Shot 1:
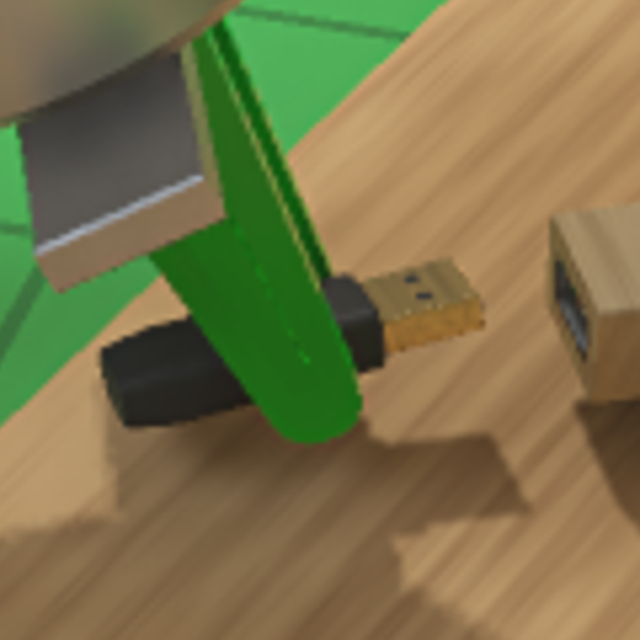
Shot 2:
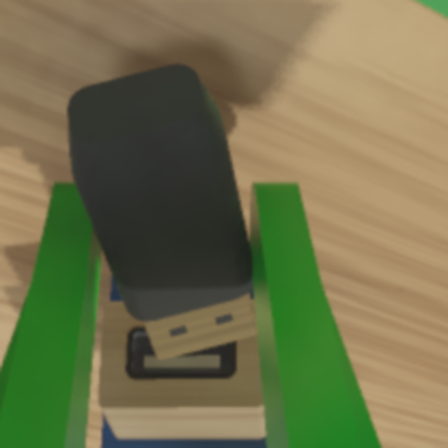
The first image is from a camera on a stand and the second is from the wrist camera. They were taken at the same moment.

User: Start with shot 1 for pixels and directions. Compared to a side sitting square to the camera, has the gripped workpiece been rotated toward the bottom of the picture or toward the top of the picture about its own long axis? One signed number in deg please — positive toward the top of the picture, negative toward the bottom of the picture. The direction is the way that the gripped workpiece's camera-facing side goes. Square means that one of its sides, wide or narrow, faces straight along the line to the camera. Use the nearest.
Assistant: -26.2

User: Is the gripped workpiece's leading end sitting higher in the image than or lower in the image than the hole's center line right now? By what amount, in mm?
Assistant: 3 mm higher

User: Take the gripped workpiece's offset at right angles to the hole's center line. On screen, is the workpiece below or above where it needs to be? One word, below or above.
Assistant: above

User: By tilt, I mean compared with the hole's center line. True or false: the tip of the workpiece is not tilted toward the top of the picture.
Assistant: False

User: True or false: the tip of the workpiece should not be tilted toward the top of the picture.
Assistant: True

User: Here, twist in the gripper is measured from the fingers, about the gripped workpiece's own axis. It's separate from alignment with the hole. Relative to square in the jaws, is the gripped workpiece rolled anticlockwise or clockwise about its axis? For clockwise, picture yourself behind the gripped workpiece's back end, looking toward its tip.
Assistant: Anticlockwise

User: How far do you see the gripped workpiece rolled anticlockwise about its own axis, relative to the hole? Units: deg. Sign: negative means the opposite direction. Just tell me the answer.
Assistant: 12.7

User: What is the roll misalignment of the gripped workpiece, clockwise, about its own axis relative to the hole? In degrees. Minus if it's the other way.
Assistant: -12.7

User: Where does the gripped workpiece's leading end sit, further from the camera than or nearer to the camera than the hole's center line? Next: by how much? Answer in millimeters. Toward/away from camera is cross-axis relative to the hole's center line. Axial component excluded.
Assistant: 2 mm further
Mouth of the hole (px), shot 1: (571, 308)
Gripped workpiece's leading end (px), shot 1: (468, 292)
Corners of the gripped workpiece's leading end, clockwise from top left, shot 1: (450, 255), (480, 294), (486, 329), (455, 289)
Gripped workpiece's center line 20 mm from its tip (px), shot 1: (302, 337)
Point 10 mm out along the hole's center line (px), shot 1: (487, 318)
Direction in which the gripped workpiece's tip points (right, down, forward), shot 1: [0.96, -0.27, 0.07]
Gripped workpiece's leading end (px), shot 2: (204, 330)
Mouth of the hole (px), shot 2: (181, 352)
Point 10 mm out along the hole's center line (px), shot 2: (173, 324)
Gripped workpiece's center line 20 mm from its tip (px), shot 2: (176, 239)
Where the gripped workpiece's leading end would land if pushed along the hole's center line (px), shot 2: (211, 361)
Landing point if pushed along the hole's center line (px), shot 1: (563, 280)
